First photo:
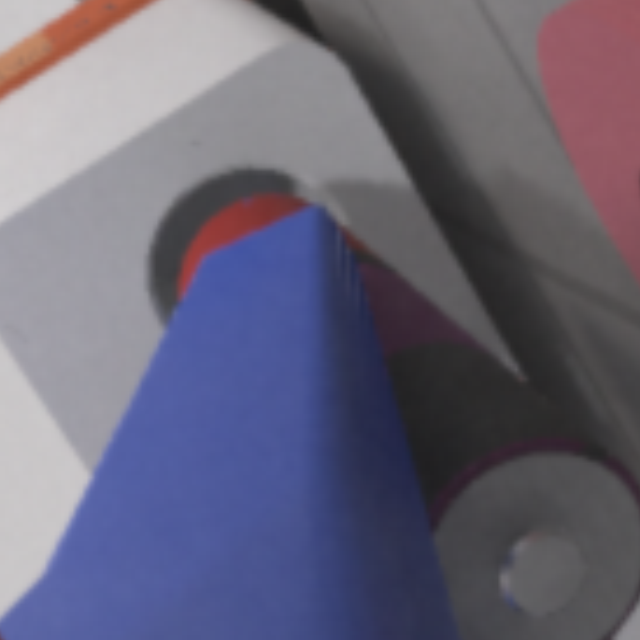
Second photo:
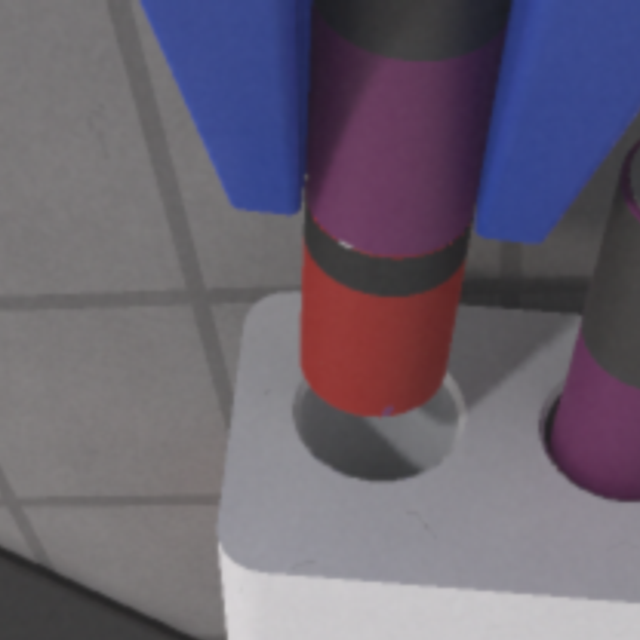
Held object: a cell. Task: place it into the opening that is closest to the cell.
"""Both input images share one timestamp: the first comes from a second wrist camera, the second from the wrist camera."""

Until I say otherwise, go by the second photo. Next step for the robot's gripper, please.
Move the cell 1.0 mm to the right. Then guide it straight in.
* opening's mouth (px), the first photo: (251, 266)
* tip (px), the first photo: (266, 280)
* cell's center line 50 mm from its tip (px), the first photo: (536, 564)
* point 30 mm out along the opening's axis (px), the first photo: (364, 396)
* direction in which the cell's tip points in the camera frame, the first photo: [-0.20, -0.23, 0.95]
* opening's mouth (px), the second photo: (379, 411)
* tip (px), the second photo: (373, 361)
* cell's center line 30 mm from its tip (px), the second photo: (405, 54)
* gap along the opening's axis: 6.6 mm
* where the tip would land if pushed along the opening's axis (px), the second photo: (369, 410)
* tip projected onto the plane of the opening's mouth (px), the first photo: (245, 256)

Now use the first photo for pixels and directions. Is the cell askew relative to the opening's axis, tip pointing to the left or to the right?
left
